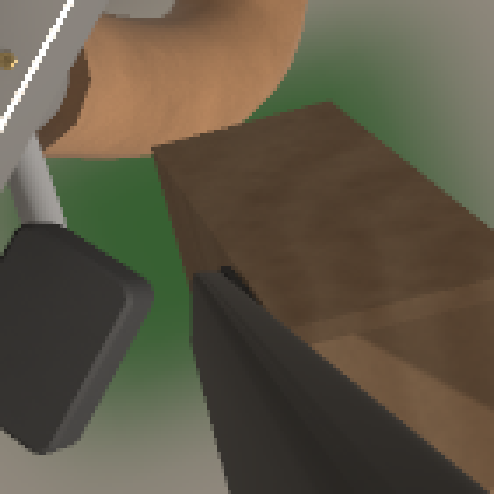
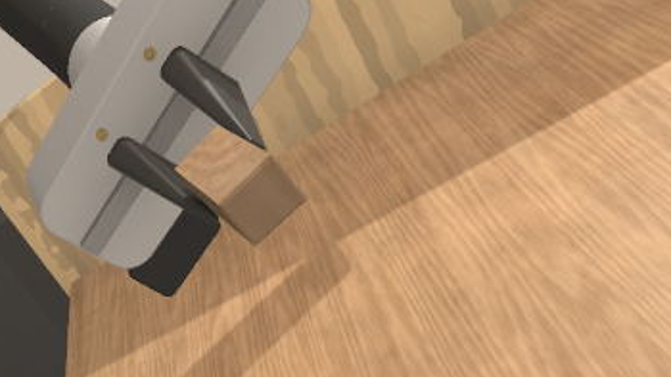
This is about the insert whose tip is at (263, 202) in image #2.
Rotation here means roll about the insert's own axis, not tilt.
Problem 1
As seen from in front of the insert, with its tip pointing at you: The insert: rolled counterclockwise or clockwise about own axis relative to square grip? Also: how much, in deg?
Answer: 15° clockwise

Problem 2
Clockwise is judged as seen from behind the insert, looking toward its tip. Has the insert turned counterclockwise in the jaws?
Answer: Yes

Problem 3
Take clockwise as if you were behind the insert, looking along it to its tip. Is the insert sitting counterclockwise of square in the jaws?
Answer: Yes

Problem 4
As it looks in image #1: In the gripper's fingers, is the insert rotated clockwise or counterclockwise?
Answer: Counterclockwise
